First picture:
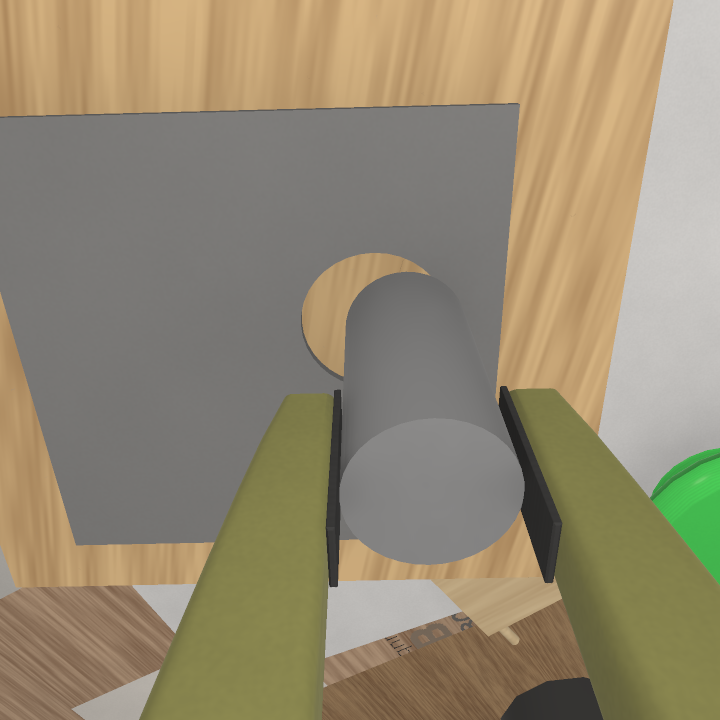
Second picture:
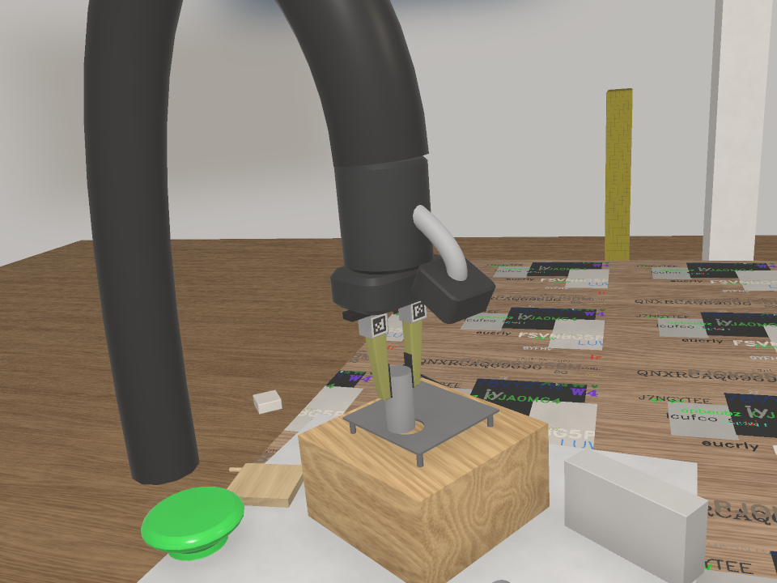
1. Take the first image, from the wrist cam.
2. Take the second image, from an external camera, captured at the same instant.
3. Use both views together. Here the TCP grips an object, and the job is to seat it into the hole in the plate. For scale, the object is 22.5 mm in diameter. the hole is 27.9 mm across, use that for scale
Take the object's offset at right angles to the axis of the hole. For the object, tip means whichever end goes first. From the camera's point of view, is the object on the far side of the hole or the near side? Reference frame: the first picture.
The far side

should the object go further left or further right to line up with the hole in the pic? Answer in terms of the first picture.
further left
